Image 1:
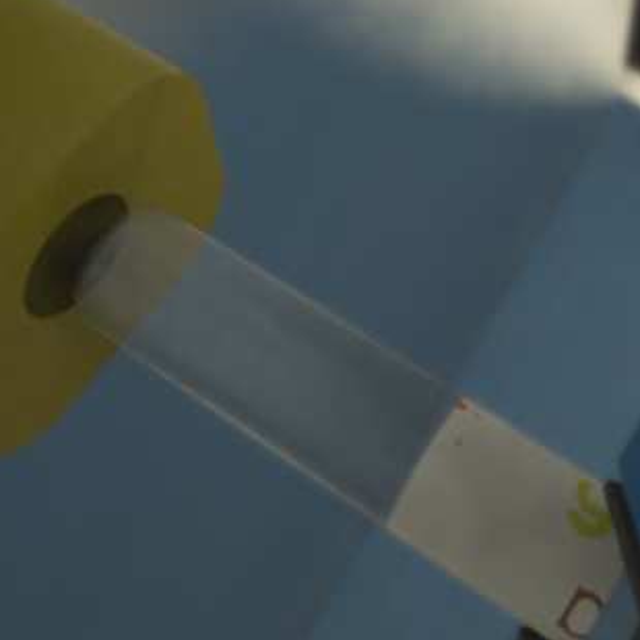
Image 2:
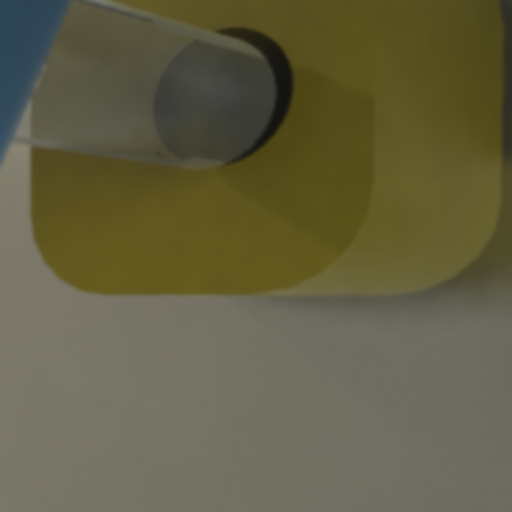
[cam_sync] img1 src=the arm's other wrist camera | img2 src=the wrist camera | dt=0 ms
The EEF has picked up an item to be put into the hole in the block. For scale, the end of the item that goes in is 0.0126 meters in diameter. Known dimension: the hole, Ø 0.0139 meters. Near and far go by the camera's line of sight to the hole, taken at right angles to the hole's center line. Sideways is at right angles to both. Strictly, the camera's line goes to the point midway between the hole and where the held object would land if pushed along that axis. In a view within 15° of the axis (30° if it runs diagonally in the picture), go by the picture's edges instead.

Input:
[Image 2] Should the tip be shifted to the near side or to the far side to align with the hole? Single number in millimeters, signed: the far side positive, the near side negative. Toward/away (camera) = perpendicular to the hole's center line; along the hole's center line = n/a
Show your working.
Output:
Image 2: tip at [211, 105], hole at [219, 98]
Image 1: tip at [118, 260], hole at [78, 256]
Let g be the gap along the axis, d the offset away from image 2's camera, and s the offset downward in image 2
s ≈ 0.8 mm
In image 2 it looks 0.4 mm out along the axis: 0.48 g + 0.88 d - 0.01 s = 0.4
In image 1 it looks 3.2 mm out along the axis: 0.89 g + 0.38 d + 0.26 s = 3.2
Solving: g = 4.1 mm, d = -1.8 mm
=> 1.8
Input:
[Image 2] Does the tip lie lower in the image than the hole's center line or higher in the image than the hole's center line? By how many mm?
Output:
Lower, 0.8 mm
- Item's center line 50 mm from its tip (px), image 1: [583, 564]
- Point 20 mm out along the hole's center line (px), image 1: [243, 365]
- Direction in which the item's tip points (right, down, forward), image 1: [-0.84, -0.47, 0.26]
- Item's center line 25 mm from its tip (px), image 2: [55, 71]
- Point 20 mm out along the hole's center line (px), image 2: [104, 71]
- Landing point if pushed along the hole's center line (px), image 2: [232, 109]
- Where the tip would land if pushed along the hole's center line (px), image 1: [85, 238]
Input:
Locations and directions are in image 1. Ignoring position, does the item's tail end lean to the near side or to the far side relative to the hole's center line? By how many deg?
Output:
0°
